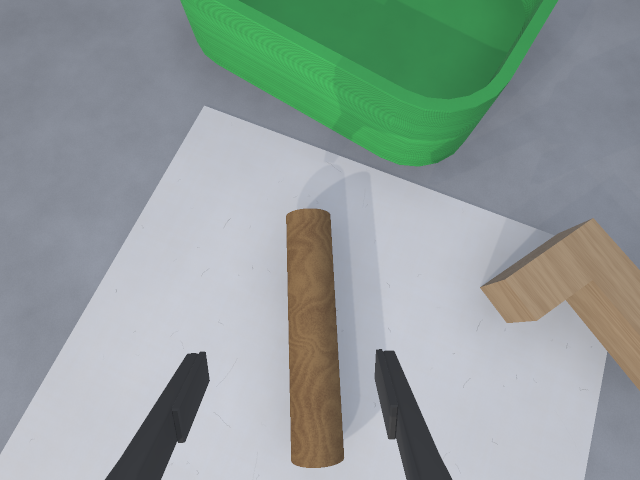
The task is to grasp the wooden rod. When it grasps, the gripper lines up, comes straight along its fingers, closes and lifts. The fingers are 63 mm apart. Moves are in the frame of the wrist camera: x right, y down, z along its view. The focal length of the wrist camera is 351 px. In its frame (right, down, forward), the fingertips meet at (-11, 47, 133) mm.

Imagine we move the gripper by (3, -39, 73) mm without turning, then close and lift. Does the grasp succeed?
No

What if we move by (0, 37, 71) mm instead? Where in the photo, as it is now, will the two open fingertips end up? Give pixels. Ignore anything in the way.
(247, 385) and (355, 384)

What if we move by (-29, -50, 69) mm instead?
(195, 235) and (305, 234)

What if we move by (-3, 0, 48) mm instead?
(230, 332) and (353, 331)

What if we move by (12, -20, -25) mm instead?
(220, 329) and (425, 326)
